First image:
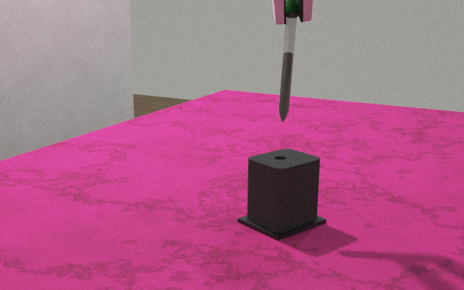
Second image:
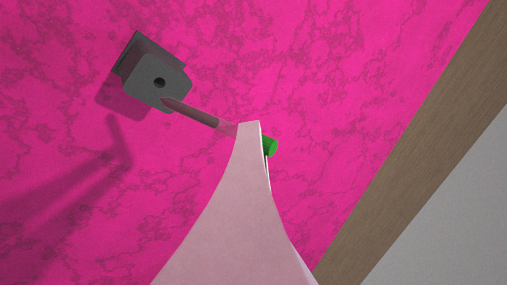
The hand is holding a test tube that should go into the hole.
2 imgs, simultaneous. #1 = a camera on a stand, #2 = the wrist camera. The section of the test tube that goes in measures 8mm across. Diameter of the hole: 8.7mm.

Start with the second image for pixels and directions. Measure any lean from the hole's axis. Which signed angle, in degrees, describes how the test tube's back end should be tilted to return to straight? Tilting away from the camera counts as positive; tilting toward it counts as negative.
-9°
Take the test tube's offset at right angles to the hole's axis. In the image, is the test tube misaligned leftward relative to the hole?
Yes
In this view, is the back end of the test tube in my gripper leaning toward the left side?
No
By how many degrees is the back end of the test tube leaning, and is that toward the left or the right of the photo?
28°, toward the right.
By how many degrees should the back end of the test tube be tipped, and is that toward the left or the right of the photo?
28°, toward the left.
